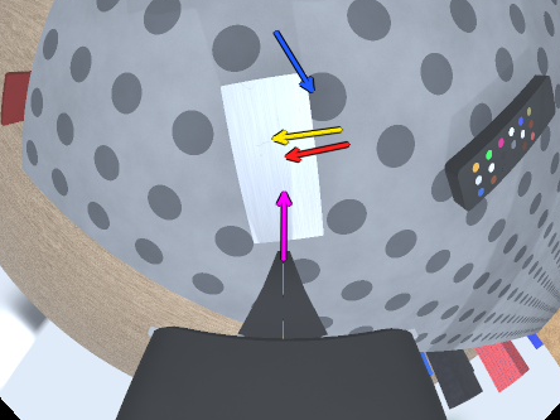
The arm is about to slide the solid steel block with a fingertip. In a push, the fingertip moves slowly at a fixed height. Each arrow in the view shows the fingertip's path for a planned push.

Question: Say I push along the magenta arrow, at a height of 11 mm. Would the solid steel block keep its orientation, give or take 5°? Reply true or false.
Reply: true
